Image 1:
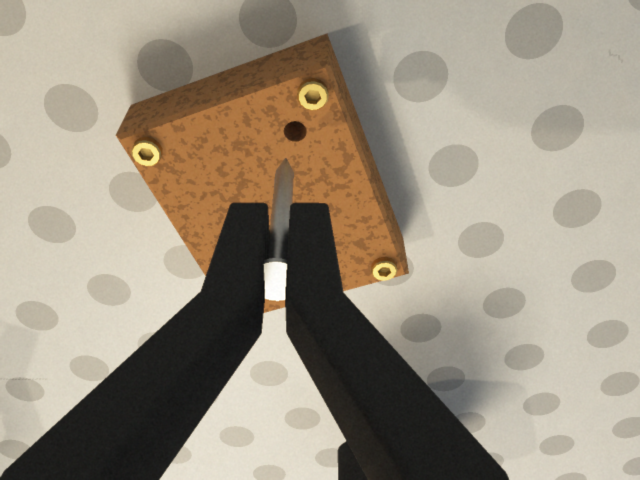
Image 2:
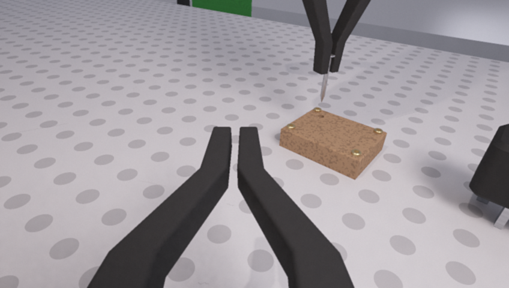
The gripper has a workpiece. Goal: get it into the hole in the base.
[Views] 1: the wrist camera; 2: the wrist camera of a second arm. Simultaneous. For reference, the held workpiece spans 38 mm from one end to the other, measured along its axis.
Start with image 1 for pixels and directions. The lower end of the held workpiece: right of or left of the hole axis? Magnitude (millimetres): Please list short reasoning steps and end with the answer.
Tip at [285, 159], hole at [295, 131]
Gap along the axis ≈ 12.9 mm
Pushed straight in, it lands at [288, 129]
Its miss has a component of 7.3 px left
Scale that way ≈ 4.44 px/mm
Offset = 7.3 / 4.44 = 1.6 mm
Final answer: left, 1.6 mm

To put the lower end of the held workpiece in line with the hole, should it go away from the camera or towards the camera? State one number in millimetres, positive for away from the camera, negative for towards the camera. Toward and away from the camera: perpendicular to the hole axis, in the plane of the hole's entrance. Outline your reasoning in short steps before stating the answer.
Image 1: tip at [285, 159], hole at [295, 131]
Image 2: tip at [321, 102], hole at [320, 116]
Let g be the gap along the axis, d the offset away from image 1's camera, and s the offset to the right in image 1
s ≈ -1.6 mm
In image 1 it looks 5.8 mm out along the axis: 0.48 g + 0.88 d + 0.01 s = 5.8
In image 2 it looks 11.3 mm out along the axis: 0.9 g - 0.33 d + 0.28 s = 11.3
Solving: g = 12.9 mm, d = -0.4 mm
Final answer: 0.4
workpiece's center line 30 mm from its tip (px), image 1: [278, 249]
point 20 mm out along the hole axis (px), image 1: [292, 179]
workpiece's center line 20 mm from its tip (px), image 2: [325, 78]
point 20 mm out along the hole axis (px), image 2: [324, 93]
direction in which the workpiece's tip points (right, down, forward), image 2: [-0.04, 0.84, 0.53]
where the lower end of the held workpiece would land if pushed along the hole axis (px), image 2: [319, 116]
